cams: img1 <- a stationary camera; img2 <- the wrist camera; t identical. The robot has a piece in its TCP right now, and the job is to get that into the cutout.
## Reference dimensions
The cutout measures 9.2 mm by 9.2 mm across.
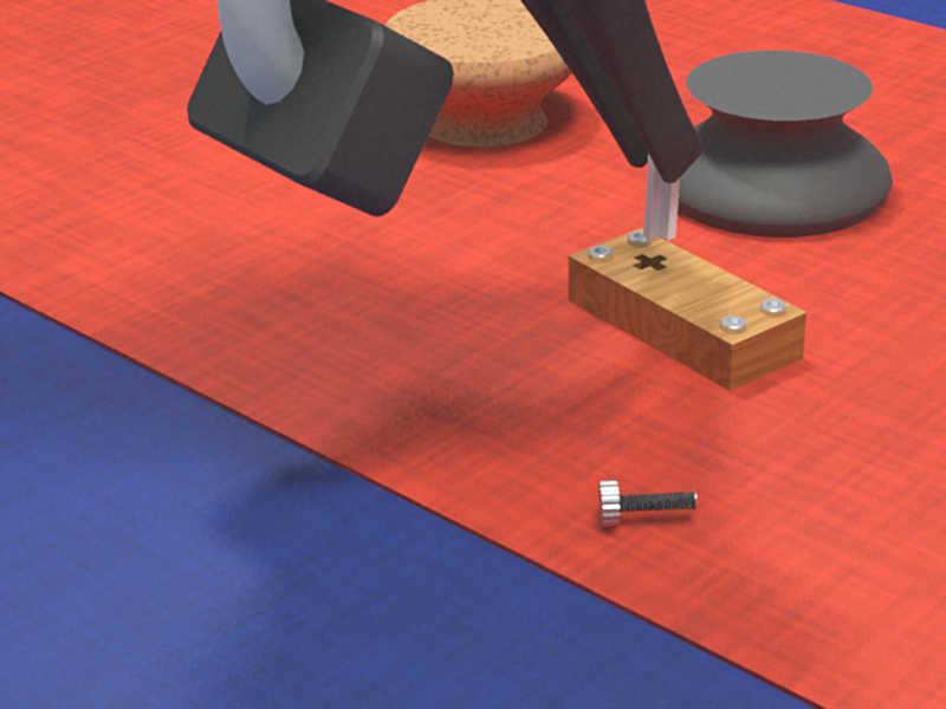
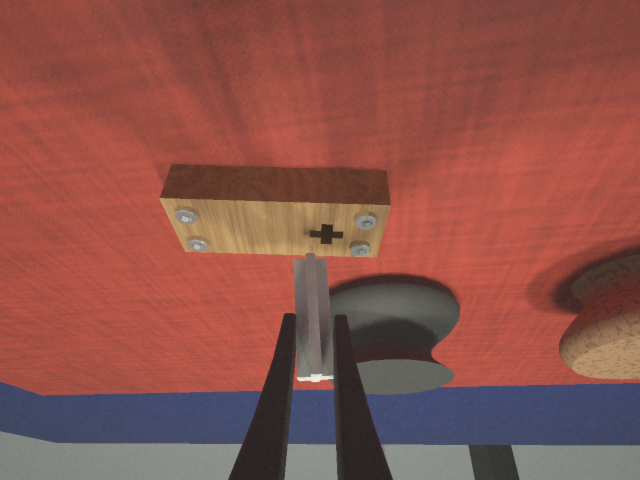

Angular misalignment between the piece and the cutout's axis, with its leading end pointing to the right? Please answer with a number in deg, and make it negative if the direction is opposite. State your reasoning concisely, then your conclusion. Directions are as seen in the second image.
Leading end at (309, 259)
20 mm back along its center line: (314, 336)
If it were straight, that would be at (306, 333)
The difference has a component of 7.1 px to the right
At about 4.34 px/mm, that's 7.1 / 4.34 = 1.6 mm
Its tail end leans asin(1.6 / 20) = 5° that way, so its leading end points to the left
=> -5
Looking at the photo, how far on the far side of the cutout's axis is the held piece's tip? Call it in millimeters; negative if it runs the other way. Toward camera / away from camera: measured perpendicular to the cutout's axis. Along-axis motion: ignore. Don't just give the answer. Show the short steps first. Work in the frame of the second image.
The second image: leading end at (309, 259), cutout at (326, 234)
The first image: leading end at (659, 236), cutout at (650, 262)
Let g be the gap along the axis, d the offset away from the second image's camera, and s the offset to the right in the second image
s ≈ -4.3 mm
In the second image it looks 6.5 mm out along the axis: 0.8 g + 0.6 d + 0.02 s = 6.5
In the first image it looks 2.0 mm across the axis (right is positive): 0.73 d - 0.68 s = 2.0
Solving: g = 9.2 mm, d = -1.3 mm
=> -1.3
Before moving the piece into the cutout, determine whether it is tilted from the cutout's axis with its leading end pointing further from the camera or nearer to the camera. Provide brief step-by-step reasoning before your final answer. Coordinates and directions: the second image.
If it were straight, the piece would be seen about 57° from end-on
It's seen about 65° from end-on
Its tail end leans 65 - 57 = 8° further from the camera, so its leading end points nearer to the camera
=> Nearer
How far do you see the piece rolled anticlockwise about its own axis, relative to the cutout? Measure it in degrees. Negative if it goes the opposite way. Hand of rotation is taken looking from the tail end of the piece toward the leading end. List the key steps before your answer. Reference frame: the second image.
Across its leading end, its midline runs from (295, 260) to (324, 258)
Matched to the cutout, that would run from (295, 260) to (324, 258)
So it's rolled about 0°
=> 0
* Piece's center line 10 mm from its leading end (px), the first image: (662, 195)
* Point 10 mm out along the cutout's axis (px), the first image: (651, 225)
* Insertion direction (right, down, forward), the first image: [0.02, 0.86, 0.50]
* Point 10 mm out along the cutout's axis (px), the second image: (326, 265)
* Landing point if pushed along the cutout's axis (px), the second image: (311, 231)
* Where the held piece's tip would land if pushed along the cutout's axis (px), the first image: (658, 270)
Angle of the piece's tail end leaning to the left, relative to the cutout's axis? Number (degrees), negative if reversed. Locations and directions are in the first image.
-2
